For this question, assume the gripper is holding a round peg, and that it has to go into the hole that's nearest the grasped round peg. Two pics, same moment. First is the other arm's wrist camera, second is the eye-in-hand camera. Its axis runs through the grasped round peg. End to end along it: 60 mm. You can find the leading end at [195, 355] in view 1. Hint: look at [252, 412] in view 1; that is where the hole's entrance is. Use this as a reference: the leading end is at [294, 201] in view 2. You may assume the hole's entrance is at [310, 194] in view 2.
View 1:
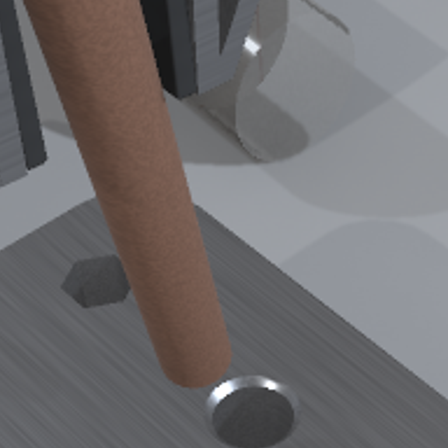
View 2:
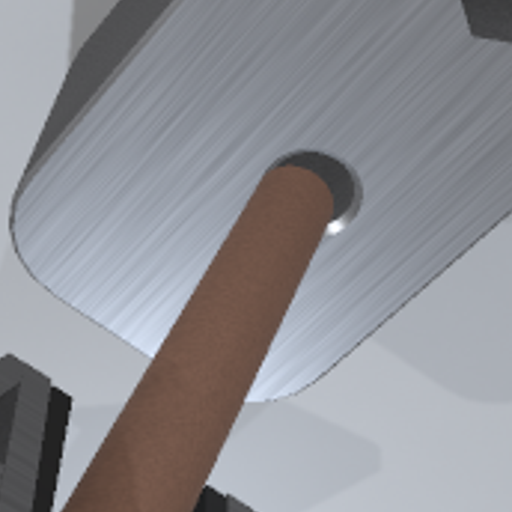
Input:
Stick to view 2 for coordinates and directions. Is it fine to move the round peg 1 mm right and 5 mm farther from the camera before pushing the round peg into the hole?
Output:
Not yet. Swing the round peg's rear end 13.9° right, pivoting on its leading end. Then make that move, and guide it straight in.
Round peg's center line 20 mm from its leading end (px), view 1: [157, 236]
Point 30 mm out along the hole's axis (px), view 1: [228, 180]
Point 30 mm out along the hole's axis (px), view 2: [305, 392]
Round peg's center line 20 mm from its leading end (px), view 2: [226, 327]
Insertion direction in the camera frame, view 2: [0.07, -0.52, 0.85]
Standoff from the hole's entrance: 9 mm
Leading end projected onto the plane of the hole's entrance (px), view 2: [296, 151]
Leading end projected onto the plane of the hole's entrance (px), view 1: [205, 417]
